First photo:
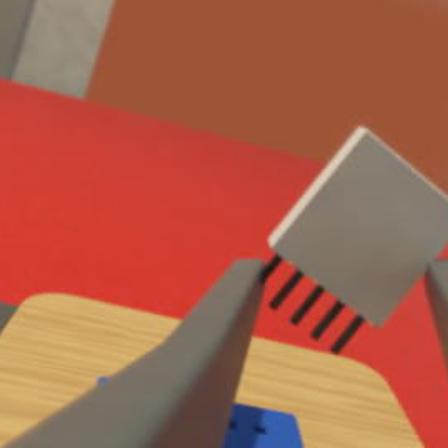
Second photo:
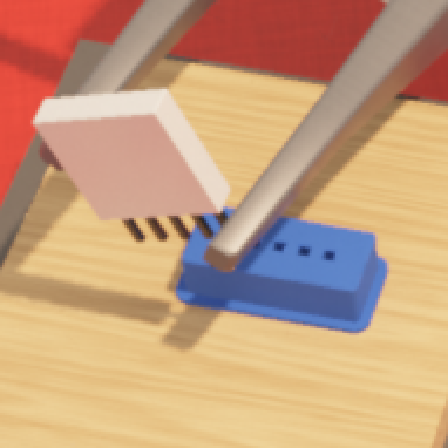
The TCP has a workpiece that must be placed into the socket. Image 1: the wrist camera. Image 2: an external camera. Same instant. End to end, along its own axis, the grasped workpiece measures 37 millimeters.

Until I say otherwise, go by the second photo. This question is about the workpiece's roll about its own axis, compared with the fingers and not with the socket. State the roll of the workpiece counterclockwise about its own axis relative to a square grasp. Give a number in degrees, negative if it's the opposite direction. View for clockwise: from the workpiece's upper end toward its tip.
15
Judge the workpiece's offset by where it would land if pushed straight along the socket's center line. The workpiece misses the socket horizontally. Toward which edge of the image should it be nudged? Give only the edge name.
right
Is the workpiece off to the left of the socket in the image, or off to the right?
It's off to the left.
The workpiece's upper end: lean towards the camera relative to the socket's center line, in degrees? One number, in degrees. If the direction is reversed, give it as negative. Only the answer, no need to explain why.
-9
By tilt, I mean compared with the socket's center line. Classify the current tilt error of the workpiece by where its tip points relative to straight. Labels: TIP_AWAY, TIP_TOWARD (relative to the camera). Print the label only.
TIP_TOWARD
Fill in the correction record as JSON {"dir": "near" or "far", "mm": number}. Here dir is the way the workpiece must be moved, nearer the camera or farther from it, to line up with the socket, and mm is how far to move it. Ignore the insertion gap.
{"dir": "far", "mm": 6.8}
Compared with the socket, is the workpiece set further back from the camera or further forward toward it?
Further forward
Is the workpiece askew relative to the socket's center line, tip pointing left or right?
right
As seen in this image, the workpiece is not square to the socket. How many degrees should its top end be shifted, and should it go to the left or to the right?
19 degrees, to the right
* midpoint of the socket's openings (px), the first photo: (202, 417)
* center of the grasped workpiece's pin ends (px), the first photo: (292, 322)
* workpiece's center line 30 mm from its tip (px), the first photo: (392, 199)
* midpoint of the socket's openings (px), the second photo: (278, 245)
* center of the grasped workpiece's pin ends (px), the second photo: (186, 237)
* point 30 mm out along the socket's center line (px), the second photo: (267, 145)
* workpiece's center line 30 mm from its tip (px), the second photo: (115, 130)
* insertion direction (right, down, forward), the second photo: [-0.05, 0.68, 0.74]
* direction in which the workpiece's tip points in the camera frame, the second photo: [0.31, 0.69, 0.66]
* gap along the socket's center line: 14.5 mm
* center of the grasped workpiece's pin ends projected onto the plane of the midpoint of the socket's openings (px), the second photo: (194, 284)
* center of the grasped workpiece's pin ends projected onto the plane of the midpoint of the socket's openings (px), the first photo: (268, 393)
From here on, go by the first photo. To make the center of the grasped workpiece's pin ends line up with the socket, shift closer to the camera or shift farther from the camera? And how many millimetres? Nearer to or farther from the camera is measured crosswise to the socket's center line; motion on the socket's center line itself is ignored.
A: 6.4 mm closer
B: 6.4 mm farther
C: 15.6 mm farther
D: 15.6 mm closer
D
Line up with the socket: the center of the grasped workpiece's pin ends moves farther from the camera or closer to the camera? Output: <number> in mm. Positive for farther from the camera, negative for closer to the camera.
-15.6
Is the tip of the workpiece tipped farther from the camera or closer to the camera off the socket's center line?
closer
